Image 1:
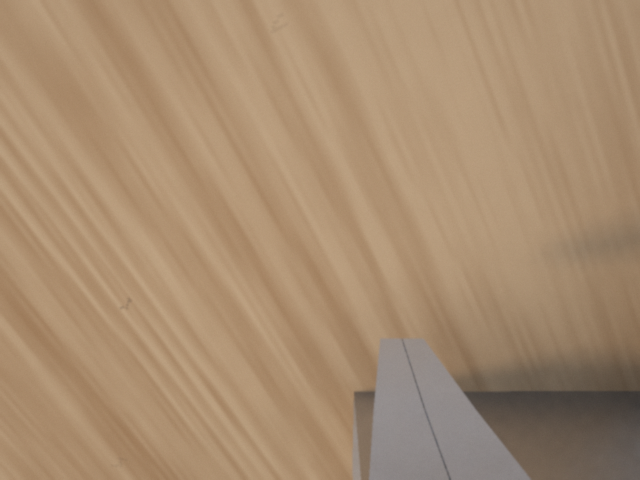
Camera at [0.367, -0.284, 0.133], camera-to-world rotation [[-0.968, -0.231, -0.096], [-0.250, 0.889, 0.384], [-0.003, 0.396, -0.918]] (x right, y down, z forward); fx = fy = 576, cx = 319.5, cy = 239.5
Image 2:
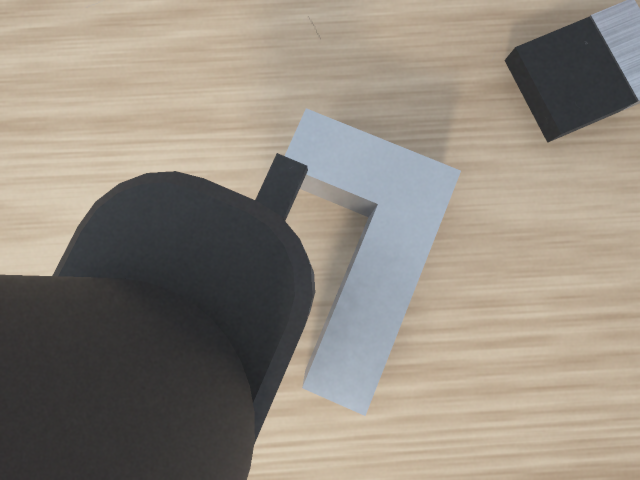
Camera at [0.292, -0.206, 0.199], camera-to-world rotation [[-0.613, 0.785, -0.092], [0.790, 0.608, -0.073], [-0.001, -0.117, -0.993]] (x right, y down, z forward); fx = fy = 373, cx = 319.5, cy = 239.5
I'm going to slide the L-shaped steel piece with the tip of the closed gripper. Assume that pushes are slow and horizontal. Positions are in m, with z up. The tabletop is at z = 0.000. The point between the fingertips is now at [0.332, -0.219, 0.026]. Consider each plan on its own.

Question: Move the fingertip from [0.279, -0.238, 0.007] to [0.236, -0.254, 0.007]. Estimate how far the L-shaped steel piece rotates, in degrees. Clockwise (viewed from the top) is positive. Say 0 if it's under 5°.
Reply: 23

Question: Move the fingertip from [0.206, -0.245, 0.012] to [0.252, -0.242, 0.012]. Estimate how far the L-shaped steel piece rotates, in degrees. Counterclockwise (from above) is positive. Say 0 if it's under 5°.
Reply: 19

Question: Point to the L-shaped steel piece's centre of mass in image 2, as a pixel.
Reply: [366, 243]

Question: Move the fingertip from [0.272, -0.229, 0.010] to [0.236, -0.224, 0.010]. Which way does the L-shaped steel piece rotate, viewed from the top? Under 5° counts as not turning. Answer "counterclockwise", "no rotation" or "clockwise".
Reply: clockwise

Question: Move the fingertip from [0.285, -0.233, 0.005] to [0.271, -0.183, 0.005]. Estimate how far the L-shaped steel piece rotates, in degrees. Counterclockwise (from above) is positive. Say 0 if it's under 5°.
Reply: 10

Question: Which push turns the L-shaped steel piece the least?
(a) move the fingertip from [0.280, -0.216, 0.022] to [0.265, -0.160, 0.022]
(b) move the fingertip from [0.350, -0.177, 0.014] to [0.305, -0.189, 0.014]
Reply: (b)
